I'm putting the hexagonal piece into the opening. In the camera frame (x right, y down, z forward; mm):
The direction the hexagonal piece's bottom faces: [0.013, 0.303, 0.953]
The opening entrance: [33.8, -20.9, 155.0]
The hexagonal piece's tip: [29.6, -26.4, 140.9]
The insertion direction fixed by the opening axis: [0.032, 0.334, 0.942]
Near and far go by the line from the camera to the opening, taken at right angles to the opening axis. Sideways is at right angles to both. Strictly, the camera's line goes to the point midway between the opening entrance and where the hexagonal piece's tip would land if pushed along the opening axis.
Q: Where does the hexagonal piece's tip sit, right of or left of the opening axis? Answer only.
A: Left

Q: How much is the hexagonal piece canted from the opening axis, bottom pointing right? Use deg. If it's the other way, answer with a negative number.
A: -2

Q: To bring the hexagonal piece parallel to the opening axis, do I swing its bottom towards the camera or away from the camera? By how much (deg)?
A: Towards, 1°
